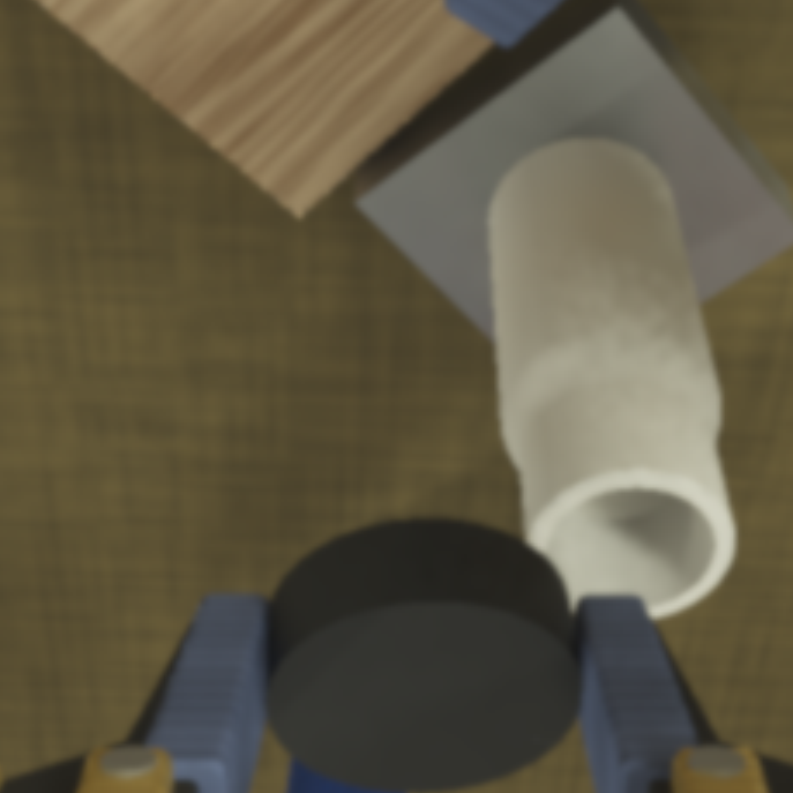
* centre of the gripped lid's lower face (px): [419, 618]
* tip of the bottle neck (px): [630, 551]
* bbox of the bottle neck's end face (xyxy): [531, 475, 730, 621]
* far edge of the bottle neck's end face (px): [632, 620]
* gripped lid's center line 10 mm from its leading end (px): [424, 695]
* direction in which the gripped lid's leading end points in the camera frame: [-0.05, -0.69, 0.73]
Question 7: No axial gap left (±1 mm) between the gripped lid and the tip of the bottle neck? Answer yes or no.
no
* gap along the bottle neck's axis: 32.0 mm
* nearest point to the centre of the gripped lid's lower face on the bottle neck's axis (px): [659, 743]
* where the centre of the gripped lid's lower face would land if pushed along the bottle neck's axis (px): [420, 430]
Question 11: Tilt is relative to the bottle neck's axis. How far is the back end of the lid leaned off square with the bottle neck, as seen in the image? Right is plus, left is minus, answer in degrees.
2°
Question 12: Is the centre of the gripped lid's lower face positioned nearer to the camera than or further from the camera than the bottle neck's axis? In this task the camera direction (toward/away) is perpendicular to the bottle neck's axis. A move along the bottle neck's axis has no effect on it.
nearer
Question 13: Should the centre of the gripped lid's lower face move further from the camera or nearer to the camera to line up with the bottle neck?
further
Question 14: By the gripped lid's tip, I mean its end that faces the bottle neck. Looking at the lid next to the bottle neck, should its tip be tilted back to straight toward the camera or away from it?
Its tip should be tilted back away from the camera.
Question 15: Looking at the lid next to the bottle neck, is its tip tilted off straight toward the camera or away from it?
Its tip is tilted off toward the camera.
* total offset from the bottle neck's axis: 34.2 mm
